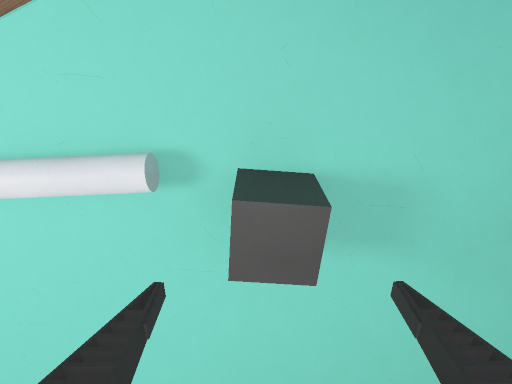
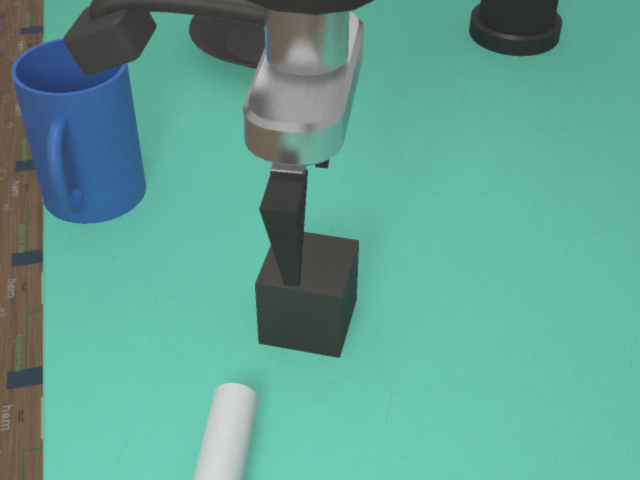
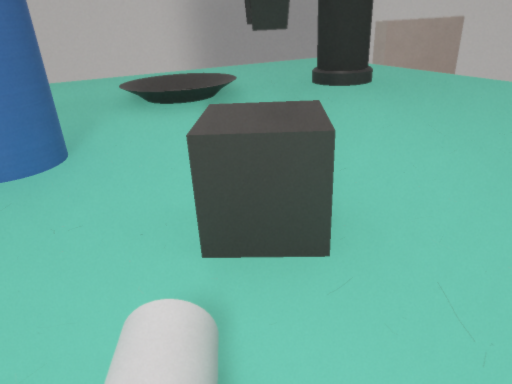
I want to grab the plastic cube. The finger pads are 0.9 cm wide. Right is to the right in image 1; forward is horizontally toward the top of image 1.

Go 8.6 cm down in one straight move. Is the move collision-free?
Yes
